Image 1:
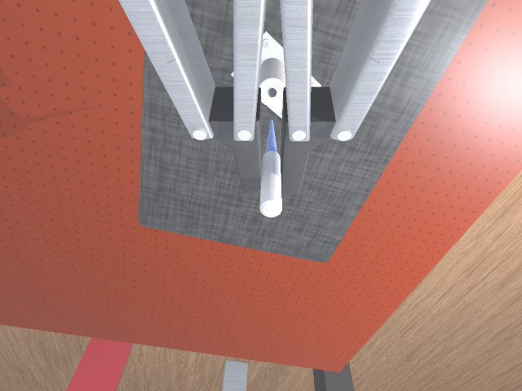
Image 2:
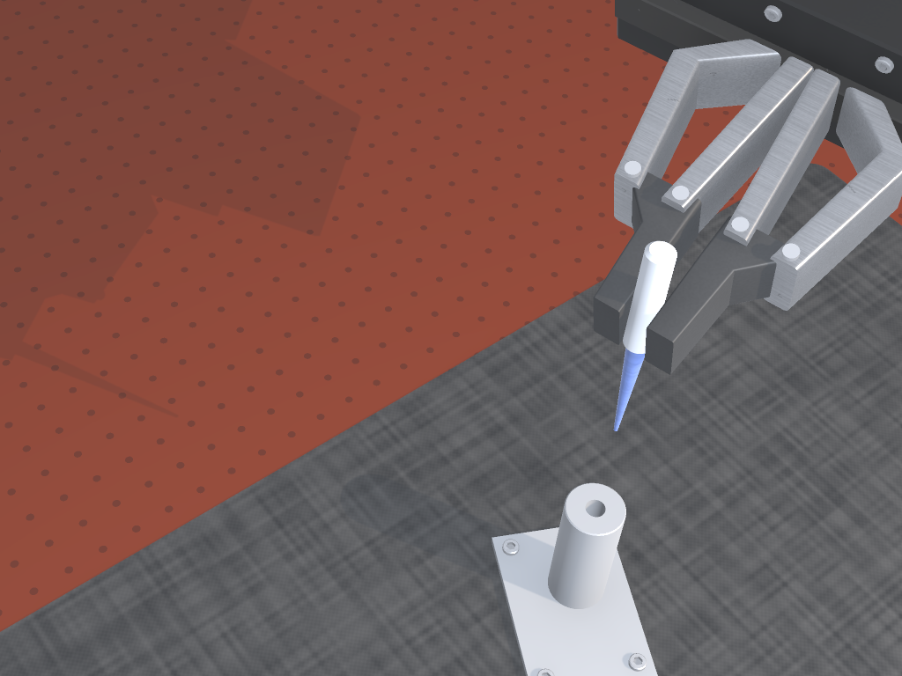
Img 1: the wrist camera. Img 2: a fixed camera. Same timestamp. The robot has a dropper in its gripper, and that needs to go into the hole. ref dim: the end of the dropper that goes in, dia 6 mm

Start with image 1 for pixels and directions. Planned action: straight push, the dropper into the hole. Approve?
Yes. It's lined up and straight, so push it straight in.
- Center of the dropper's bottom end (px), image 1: (271, 120)
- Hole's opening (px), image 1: (272, 92)
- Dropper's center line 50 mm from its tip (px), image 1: (271, 169)
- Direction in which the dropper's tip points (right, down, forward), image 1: [0.03, -0.61, 0.79]
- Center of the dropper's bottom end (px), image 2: (615, 429)
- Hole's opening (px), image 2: (595, 508)
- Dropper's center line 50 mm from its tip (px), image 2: (643, 320)
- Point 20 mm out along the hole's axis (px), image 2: (604, 473)
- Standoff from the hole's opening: 43.0 mm
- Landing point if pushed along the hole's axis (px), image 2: (595, 508)
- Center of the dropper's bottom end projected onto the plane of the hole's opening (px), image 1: (272, 92)
